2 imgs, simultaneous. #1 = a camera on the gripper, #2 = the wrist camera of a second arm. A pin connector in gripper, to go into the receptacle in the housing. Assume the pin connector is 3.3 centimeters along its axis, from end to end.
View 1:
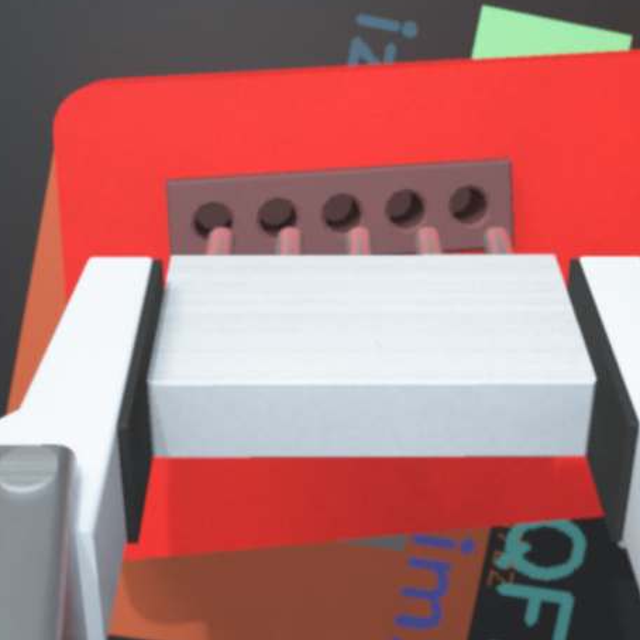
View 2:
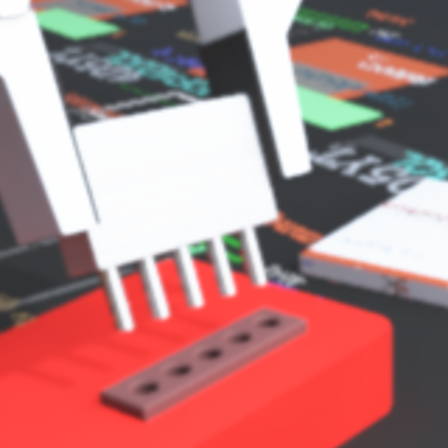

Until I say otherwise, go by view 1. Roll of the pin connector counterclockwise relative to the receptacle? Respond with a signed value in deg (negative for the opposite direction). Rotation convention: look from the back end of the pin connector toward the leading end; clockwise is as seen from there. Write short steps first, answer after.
Across its leading end, its midline runs from (209, 239) to (508, 238)
Matched to the receptacle, that would run from (209, 243) to (509, 233)
So it's rolled about 2° clockwise
=> -2
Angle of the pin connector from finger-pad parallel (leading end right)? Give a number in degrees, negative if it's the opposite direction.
0
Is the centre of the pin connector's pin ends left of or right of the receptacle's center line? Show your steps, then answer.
Leading end at (359, 238), receptacle at (343, 215)
Gap along the axis ≈ 9.0 mm
Pushed straight in, it lands at (350, 226)
Its miss has a component of 7.0 px right
Scale that way ≈ 8.02 px/mm
Offset = 7.0 / 8.02 = 0.9 mm
=> Right
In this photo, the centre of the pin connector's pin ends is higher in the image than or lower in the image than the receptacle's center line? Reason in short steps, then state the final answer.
Leading end at (359, 238), receptacle at (343, 215)
Gap along the axis ≈ 9.0 mm
Pushed straight in, it lands at (350, 226)
Its miss has a component of 10.8 px down in the image
Scale that way ≈ 8.0 px/mm
Offset = 10.8 / 8.0 = 1.4 mm
=> Lower
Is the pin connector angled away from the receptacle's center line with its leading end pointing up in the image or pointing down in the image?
Up
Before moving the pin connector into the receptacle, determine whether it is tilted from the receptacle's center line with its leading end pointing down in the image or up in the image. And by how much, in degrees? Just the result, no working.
21 degrees up
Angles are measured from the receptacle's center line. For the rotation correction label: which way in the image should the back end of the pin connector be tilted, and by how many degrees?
Right, 5°
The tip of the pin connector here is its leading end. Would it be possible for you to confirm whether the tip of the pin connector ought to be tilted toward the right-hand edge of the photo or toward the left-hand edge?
It ought to be tilted toward the left-hand edge.
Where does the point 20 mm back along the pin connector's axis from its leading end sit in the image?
(365, 340)
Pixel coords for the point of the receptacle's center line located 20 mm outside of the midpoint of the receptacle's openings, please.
(363, 244)
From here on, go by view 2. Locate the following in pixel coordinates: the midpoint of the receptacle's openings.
(208, 352)
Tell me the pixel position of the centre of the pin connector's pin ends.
(194, 306)
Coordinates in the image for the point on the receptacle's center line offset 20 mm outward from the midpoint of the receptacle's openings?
(198, 247)
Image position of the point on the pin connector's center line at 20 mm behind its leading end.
(163, 192)
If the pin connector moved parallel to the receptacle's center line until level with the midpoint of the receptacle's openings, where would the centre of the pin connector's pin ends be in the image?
(199, 352)
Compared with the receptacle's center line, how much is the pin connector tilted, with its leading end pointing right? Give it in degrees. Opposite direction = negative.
10
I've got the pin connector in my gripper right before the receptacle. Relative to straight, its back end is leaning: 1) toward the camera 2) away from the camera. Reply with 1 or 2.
2
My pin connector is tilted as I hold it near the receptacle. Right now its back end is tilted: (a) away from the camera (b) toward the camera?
a
